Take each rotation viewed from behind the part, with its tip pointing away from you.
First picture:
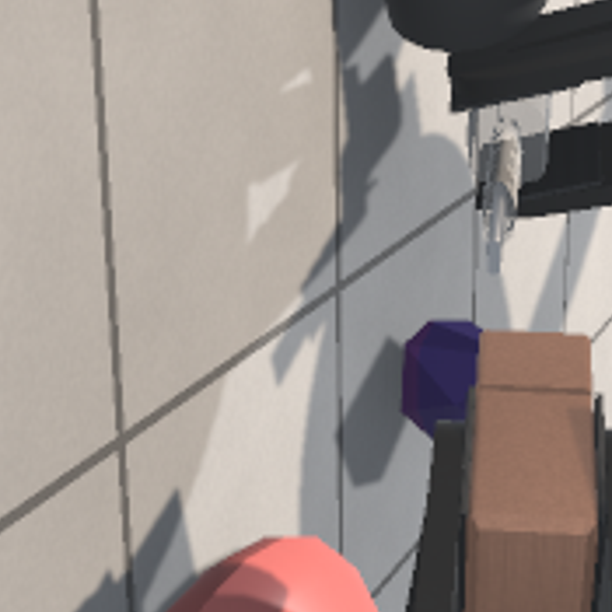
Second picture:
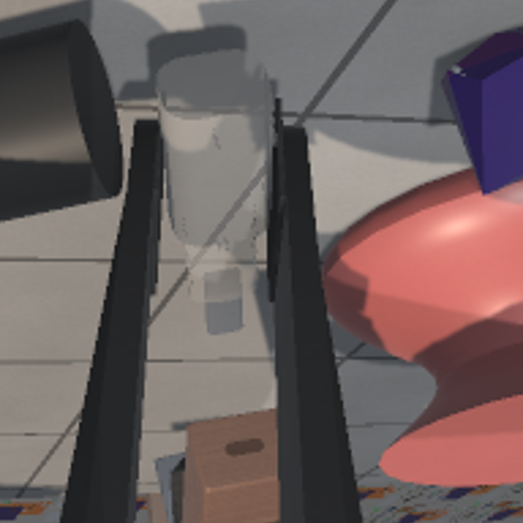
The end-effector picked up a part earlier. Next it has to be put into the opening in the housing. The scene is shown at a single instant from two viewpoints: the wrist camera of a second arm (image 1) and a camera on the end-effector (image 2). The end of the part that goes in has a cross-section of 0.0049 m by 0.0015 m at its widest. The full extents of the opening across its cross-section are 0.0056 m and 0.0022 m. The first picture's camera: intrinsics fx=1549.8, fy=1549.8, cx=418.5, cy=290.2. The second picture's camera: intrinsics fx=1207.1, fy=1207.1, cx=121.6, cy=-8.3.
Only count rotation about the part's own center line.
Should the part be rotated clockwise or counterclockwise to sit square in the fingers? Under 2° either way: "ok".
Clockwise
